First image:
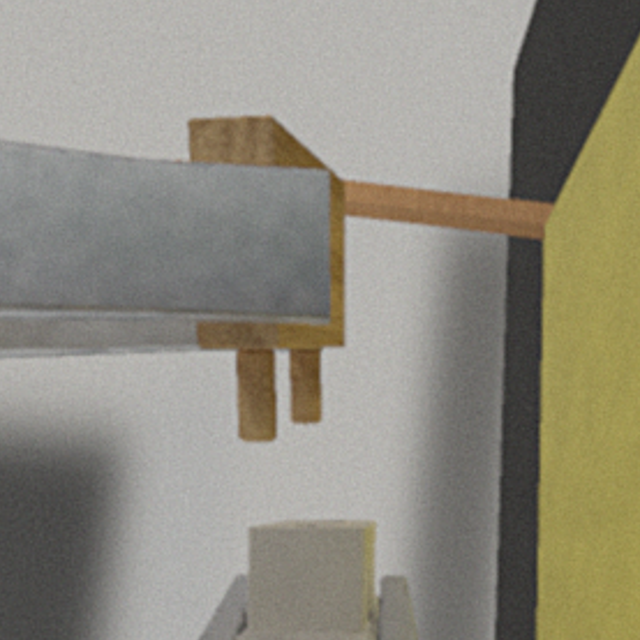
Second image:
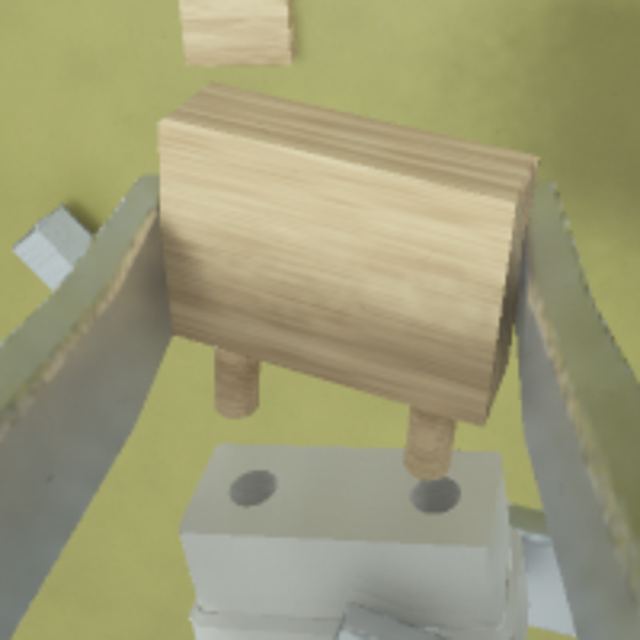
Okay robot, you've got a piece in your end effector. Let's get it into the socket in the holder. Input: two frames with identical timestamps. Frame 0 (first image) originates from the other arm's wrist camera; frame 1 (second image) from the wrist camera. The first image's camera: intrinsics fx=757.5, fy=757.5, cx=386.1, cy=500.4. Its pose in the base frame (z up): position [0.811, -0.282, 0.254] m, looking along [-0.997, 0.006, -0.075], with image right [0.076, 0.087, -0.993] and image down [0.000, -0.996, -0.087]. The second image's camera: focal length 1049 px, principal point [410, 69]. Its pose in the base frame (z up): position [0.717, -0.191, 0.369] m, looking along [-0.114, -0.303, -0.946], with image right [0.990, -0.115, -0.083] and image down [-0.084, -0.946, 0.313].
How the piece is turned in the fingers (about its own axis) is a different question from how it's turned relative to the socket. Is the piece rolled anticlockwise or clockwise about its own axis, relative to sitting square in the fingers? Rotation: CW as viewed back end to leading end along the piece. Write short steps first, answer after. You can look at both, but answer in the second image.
Across its leading end, its midline runs from [217, 400] to [448, 473]
Square in the fingers, that would run from [205, 424] to [453, 448]
So it's rolled about 16° clockwise
Answer: Clockwise
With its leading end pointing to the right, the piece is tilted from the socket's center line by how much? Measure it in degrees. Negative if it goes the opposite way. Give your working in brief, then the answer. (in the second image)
Leading end at [329, 436]
30 mm back along its center line: [343, 228]
If it were straight, that would be at [288, 225]
The difference has a component of 52.2 px to the right
At about 9.04 px/mm, that's 52.2 / 9.04 = 5.8 mm
Its back end leans asin(5.8 / 30) = 11° that way, so its leading end points to the left
Answer: -11
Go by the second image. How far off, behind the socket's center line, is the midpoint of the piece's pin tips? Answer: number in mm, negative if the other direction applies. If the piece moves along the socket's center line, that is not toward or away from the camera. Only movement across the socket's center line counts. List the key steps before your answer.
The second image: leading end at [329, 436], socket at [342, 491]
The first image: leading end at [284, 431], socket at [322, 523]
Let g be the gap along the axis, d the offset away from the second image's camera, and s the offset to the right in the second image
s ≈ -0.4 mm
In the second image it looks 6.5 mm out along the axis: 0.73 g + 0.68 d = 6.5
In the first image it looks -6.1 mm across the axis (right is positive): 0.97 d + 0.26 s = -6.1
Solving: g = 14.7 mm, d = -6.2 mm
Answer: -6.2
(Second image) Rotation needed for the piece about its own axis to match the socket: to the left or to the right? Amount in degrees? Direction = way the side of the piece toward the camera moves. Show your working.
Across its leading end, its midline runs from [217, 400] to [448, 473]
Matched to the socket, that would run from [209, 413] to [452, 459]
So it's rolled about 9° to the left
Answer: Right, 9°
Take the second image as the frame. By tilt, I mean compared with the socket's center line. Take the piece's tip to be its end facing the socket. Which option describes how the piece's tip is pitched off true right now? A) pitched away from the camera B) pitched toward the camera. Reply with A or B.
A
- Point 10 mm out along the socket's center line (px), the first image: [322, 461]
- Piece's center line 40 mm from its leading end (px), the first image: [278, 164]
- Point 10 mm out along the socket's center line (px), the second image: [331, 432]
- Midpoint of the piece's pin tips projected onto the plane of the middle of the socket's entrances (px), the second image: [346, 526]
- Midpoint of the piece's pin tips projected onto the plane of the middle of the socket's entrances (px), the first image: [284, 523]
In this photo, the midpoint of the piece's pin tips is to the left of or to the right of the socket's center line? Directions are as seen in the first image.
Left
